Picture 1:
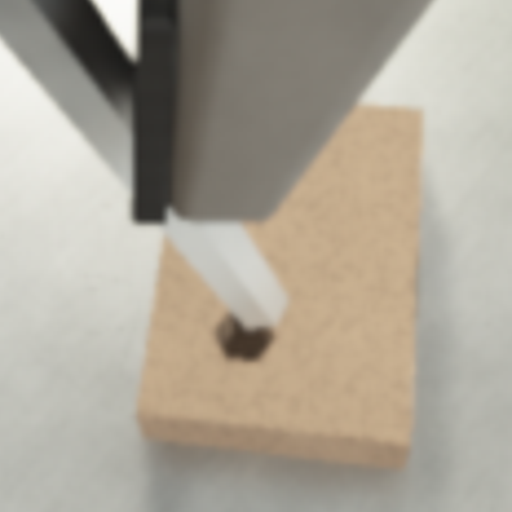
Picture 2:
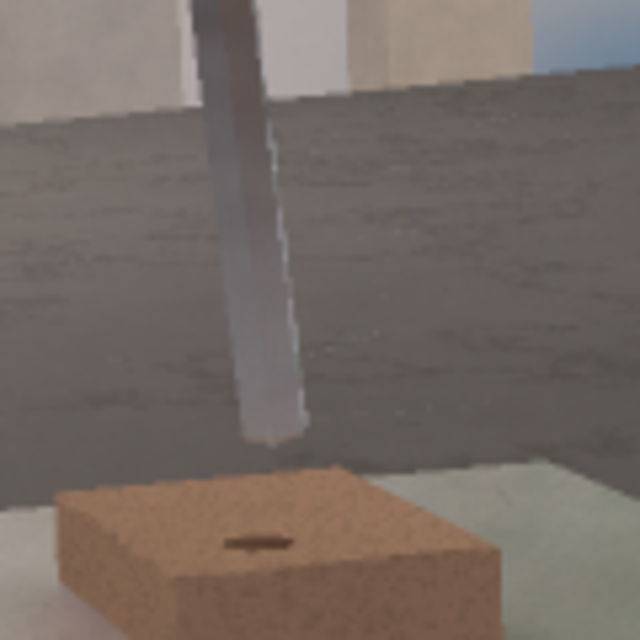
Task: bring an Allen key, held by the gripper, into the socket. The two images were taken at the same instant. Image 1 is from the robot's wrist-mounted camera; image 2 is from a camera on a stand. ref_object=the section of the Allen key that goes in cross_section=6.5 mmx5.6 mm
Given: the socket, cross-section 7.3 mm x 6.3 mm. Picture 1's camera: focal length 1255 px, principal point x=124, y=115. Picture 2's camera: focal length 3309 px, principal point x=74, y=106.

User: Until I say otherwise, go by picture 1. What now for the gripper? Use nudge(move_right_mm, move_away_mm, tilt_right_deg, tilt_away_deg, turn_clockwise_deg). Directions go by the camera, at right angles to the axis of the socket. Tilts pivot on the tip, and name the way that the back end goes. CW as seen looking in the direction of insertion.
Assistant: nudge(-2.0, 0.3, 9, 9, 8)
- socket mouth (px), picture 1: x=244, y=334
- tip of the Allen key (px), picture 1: x=260, y=302
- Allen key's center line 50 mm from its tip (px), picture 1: x=143, y=146
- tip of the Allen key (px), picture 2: x=275, y=432
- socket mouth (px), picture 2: x=258, y=543
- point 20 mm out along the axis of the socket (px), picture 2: x=249, y=326
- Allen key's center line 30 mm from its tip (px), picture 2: x=237, y=120
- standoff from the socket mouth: 10.0 mm
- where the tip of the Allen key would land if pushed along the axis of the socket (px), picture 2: x=279, y=541
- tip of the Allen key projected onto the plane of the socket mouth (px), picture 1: x=261, y=336
